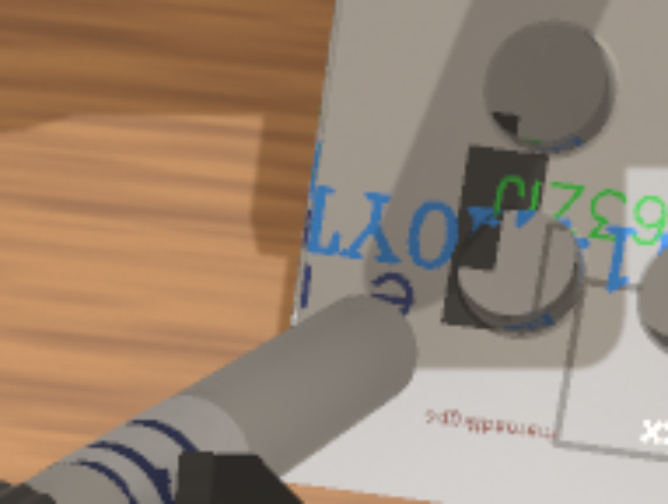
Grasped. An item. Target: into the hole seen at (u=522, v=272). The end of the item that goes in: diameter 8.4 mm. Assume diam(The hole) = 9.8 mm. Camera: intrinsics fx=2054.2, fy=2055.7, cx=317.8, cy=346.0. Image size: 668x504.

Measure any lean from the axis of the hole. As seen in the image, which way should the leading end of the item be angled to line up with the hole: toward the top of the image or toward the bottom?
bottom
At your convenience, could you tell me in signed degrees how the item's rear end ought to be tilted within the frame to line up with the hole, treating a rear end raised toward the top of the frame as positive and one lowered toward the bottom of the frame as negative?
+3.7°
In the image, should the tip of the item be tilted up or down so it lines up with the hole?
down
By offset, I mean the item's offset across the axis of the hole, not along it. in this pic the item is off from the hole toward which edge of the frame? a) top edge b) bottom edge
b
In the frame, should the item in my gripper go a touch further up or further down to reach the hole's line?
up
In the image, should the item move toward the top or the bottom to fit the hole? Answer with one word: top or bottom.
top
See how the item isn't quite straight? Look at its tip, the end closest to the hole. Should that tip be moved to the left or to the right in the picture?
Left
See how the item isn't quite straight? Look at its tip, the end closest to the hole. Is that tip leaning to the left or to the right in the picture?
Right
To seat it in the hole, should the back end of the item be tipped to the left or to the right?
right
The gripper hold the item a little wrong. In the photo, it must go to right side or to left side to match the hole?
Right side
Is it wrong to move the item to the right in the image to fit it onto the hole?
No
